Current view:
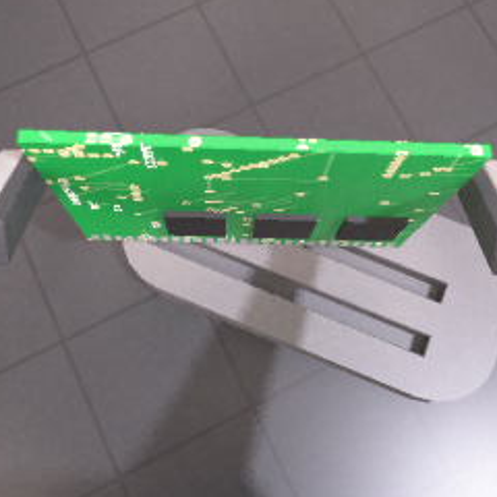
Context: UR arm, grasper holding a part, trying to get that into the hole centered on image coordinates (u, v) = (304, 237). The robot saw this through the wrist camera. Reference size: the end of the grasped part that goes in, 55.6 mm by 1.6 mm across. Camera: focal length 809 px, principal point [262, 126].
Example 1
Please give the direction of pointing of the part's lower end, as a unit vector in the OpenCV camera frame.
[-0.05, 0.34, 0.94]
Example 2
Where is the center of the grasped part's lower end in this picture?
[244, 239]
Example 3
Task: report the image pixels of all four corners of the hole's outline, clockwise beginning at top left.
[175, 174], [447, 284], [441, 303], [167, 191]
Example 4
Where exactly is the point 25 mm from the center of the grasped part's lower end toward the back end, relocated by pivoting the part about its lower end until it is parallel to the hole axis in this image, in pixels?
[244, 205]
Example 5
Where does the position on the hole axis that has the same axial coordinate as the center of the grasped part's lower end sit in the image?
[310, 220]
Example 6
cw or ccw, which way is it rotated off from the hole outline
ccw
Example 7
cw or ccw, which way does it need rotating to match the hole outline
cw
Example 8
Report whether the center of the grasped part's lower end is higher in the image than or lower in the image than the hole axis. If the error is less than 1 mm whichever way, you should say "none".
Lower
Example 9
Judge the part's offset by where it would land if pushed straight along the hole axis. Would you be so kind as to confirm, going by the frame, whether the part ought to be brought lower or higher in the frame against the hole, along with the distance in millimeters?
Higher, 3 mm
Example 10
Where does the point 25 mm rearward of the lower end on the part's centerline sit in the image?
[249, 204]
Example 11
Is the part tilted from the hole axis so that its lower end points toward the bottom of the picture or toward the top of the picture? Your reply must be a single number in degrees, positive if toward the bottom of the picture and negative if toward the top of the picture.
0
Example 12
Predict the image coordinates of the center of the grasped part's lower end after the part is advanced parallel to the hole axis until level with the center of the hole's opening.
[245, 254]
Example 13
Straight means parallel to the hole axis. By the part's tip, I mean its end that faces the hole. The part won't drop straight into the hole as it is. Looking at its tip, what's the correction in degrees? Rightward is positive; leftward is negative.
+2°
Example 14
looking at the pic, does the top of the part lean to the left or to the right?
right
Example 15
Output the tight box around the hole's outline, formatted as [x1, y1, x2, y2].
[167, 174, 447, 303]
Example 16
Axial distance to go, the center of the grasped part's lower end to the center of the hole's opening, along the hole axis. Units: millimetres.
Hard to tell when looking along the axis: roughly 2 to 19 mm. A look from the side would help.
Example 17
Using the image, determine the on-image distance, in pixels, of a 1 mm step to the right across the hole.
5.1
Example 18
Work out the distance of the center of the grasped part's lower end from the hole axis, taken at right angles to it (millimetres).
12
